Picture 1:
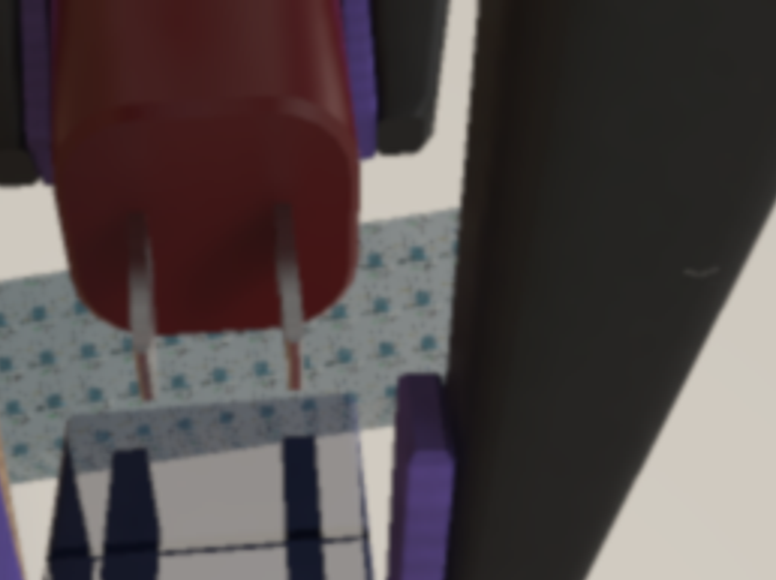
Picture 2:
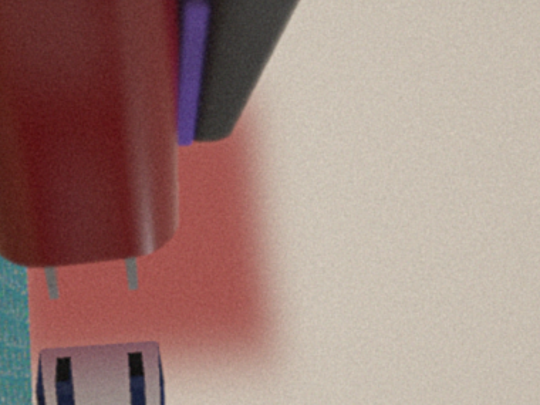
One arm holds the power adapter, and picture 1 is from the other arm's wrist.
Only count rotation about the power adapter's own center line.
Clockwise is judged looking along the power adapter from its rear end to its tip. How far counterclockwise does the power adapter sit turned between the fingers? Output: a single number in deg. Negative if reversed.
3
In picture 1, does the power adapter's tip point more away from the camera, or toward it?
Toward
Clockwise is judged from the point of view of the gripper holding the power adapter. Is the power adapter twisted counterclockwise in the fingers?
Yes
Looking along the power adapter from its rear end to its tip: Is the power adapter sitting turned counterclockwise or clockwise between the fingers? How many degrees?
Counterclockwise, 3°
